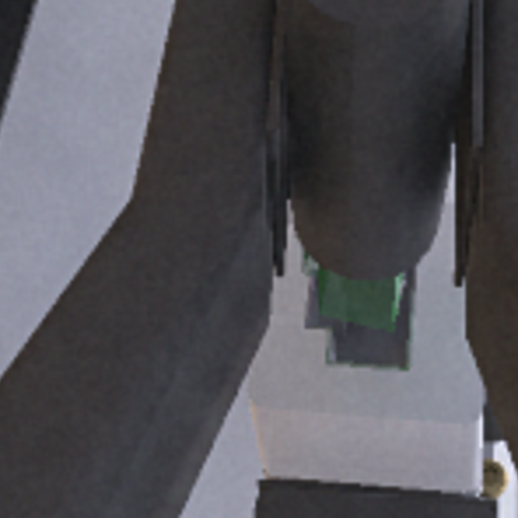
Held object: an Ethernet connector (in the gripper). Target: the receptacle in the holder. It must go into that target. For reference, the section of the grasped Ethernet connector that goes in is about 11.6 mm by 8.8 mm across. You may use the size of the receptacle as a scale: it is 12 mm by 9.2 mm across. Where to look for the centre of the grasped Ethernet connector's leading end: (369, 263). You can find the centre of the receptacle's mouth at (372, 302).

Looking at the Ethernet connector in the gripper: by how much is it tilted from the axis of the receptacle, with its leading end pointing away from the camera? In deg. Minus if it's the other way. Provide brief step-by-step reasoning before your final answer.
If it were straight, the Ethernet connector would be seen about 27° from end-on
It's seen about 24° from end-on
Its rear end leans 27 - 24 = 3° nearer to the camera, so its leading end points further from the camera
Answer: 3
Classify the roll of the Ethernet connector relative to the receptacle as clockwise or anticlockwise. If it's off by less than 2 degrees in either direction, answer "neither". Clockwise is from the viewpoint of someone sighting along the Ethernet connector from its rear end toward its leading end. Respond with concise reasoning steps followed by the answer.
Across its leading end, its midline runs from (321, 252) to (418, 274)
Matched to the receptacle, that would run from (320, 259) to (419, 268)
So it's rolled about 8° clockwise
Answer: clockwise
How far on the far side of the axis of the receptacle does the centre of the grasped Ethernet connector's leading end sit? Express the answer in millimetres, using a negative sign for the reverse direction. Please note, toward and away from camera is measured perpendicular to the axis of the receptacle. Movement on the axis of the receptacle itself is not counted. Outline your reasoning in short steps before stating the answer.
Leading end at (369, 263), receptacle at (372, 302)
Gap along the axis ≈ 7.3 mm
Pushed straight in, it lands at (372, 300)
Its miss has a component of 1.4 px further from the camera
Scale that way ≈ 10.14 px/mm
Offset = 1.4 / 10.14 = 0.1 mm
Answer: 0.1
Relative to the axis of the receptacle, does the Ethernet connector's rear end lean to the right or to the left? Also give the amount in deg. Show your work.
Leading end at (369, 263)
30 mm back along its center line: (376, 96)
If it were straight, that would be at (357, 80)
The difference has a component of 17.5 px to the right
At about 13.11 px/mm, that's 17.5 / 13.11 = 1.3 mm
Its rear end leans asin(1.3 / 30) = 2° that way, so its leading end points to the left
Answer: right, 2 degrees
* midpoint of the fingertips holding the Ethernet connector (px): (379, 4)
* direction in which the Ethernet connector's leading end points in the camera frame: [0.02, 0.63, 0.78]
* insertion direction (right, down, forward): [0.07, 0.66, 0.75]
